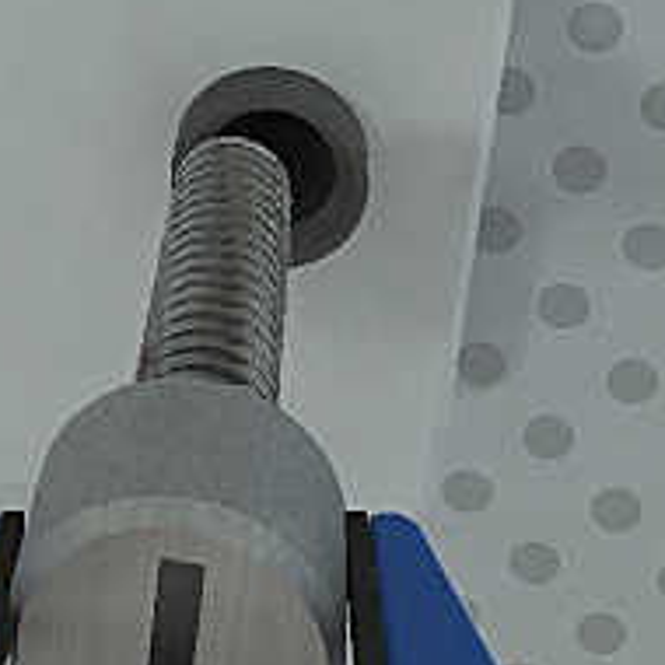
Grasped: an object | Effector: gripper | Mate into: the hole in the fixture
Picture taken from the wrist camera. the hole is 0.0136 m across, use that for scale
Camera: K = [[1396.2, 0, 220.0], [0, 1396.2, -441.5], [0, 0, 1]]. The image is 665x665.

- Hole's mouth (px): (269, 181)
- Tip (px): (233, 187)
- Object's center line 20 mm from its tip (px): (214, 331)
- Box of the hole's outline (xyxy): [203, 120, 335, 240]
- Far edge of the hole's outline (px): (262, 239)
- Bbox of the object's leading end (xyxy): [176, 134, 290, 238]
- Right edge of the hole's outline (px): (335, 190)
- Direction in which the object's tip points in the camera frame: [0.09, -0.18, 0.98]
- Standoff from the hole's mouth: 0.29 cm
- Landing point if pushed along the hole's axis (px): (235, 169)
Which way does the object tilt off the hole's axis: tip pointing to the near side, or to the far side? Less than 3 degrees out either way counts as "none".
none
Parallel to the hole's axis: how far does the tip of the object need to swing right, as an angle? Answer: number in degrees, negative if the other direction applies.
0.0
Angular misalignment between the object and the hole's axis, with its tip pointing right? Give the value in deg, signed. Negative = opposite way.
0.0
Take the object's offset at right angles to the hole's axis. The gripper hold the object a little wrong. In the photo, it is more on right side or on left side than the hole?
Left side
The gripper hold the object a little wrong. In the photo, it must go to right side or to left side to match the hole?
Right side
